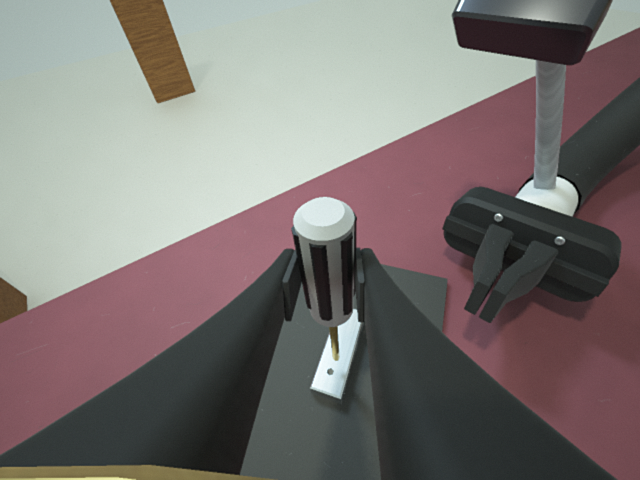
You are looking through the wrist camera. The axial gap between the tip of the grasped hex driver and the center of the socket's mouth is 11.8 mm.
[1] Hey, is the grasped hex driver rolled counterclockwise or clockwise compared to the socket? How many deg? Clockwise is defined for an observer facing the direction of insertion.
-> Can't tell exactly from this view: somewhere between 21 degrees clockwise and 12 degrees counterclockwise. I'd look again from closer, or from another side.
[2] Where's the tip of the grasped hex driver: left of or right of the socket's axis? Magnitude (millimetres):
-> right, 4 mm
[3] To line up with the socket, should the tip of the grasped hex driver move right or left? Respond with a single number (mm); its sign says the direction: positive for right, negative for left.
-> -4
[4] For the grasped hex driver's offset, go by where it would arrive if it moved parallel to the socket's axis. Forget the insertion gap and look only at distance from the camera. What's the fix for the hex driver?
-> Move it toward the camera.
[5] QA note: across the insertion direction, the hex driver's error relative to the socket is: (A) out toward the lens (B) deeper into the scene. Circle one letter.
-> B
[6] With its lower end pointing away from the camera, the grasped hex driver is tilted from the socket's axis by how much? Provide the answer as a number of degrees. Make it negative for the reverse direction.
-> 0
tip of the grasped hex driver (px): [336, 357]
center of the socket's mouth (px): [330, 371]
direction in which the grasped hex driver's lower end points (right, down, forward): [0.08, 0.68, 0.73]
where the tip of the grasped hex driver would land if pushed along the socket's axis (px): [336, 365]
